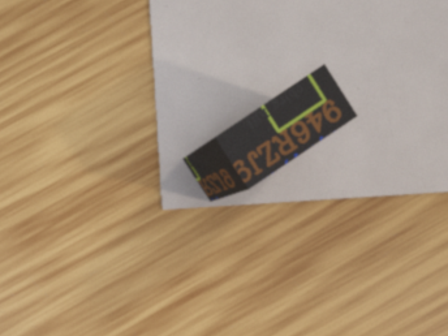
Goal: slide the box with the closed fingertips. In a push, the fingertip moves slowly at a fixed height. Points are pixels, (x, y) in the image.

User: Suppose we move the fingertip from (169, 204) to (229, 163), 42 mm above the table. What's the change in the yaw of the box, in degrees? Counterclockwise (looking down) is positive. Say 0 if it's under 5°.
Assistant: 0
